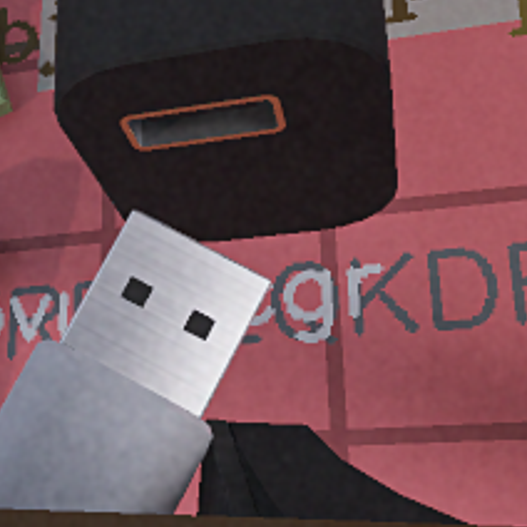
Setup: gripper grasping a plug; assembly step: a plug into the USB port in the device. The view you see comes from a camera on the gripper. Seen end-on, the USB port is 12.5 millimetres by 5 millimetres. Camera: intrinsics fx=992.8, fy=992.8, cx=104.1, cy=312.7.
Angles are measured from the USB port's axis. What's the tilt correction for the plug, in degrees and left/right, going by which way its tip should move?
29° left
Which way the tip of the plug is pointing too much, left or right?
It points too much to the right.
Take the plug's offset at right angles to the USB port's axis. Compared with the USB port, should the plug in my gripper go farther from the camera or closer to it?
It should go farther from the camera.
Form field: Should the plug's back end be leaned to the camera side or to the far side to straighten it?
The back end should be leaned 6° to the camera side.
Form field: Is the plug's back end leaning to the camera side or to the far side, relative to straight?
The back end leans 6° to the far side.
